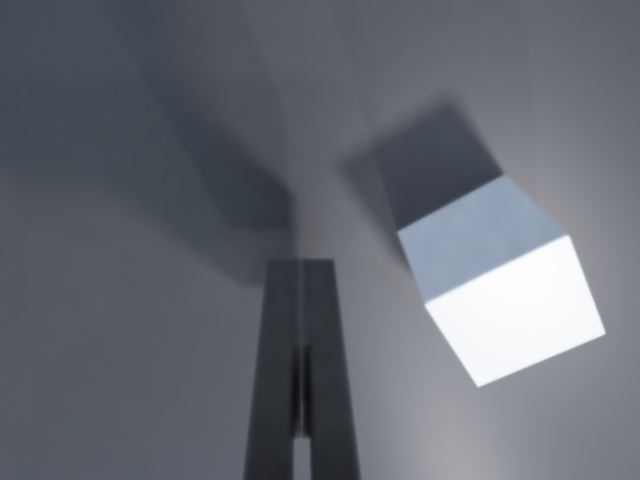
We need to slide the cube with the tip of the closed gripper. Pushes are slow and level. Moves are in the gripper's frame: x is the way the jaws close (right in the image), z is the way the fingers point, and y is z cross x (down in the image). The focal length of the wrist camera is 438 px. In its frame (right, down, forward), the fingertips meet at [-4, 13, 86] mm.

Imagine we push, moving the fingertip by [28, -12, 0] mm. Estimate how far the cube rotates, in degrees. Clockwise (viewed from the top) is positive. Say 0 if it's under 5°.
33

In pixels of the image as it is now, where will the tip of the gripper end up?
[452, 253]

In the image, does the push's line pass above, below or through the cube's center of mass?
Above it
